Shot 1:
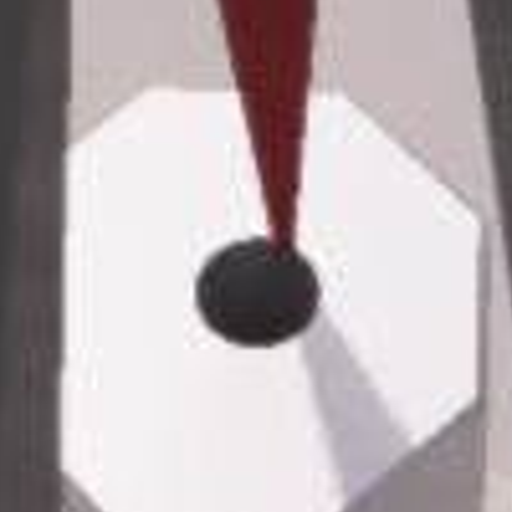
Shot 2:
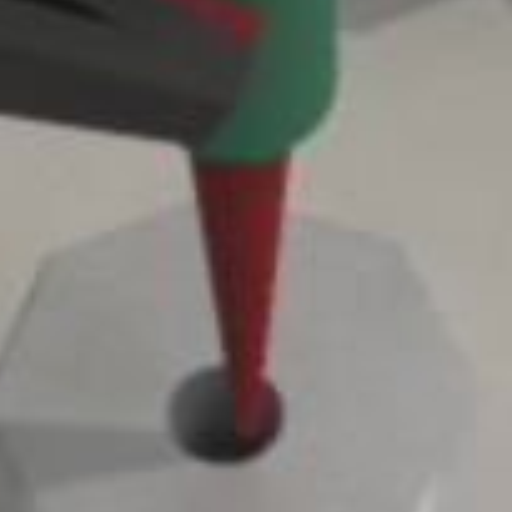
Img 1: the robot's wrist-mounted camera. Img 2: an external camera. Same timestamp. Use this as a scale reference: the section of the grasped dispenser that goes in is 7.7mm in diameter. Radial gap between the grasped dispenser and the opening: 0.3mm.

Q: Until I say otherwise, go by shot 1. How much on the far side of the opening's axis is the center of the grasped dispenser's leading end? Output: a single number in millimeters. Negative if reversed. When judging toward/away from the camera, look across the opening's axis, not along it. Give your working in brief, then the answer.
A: Shot 1: lower end at [283, 246], opening at [257, 292]
Shot 2: lower end at [246, 426], opening at [225, 414]
Let g be the gap along the axis, d the offset away from shot 1's camera, and s the offset to the right in shot 1
s ≈ 1.9 mm
In shot 1 it looks 2.7 mm out along the axis: 0.49 g + 0.87 d - 0.01 s = 2.7
In shot 2 it looks -0.9 mm out along the axis: 0.53 g - 0.22 d - 0.82 s = -0.9
Solving: g = 2.1 mm, d = 2.0 mm
=> 2.0
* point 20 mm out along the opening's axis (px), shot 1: [244, 123]
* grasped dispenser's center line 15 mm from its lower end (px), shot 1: [275, 119]
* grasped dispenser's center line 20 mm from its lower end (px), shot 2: [242, 267]
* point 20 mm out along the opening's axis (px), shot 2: [220, 256]
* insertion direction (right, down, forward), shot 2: [0.04, 0.55, 0.83]
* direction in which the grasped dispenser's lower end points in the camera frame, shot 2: [0.04, 0.55, 0.83]
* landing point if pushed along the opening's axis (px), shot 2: [246, 442]
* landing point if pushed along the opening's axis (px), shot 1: [284, 262]
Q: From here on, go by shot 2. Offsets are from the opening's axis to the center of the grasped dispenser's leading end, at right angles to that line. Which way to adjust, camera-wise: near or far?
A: Far.
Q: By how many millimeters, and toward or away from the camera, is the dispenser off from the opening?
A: 2.3 mm toward the camera.
